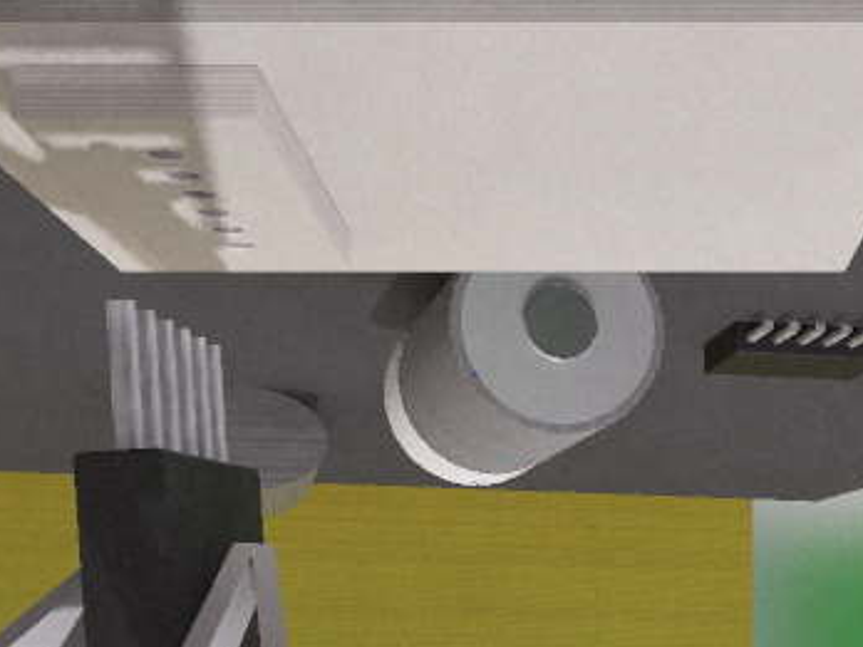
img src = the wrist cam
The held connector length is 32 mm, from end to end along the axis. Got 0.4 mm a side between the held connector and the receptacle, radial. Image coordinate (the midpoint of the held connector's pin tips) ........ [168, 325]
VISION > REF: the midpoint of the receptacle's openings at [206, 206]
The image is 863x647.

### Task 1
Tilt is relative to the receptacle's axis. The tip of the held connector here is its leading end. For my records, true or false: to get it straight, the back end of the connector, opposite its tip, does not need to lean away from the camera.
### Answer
True
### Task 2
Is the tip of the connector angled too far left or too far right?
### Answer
Too far left
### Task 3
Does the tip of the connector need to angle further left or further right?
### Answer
Further right
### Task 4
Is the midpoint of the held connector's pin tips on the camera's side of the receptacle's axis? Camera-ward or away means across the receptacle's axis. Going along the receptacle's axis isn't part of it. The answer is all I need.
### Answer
yes
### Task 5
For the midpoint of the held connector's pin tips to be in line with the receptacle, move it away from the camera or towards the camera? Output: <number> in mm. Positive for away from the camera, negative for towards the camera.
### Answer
10
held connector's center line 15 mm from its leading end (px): [181, 519]
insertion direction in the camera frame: [0.00, -1.00, 0.07]
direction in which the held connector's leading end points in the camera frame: [-0.06, -1.00, -0.02]
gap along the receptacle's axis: 12 mm
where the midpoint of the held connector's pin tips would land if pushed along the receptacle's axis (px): [171, 168]
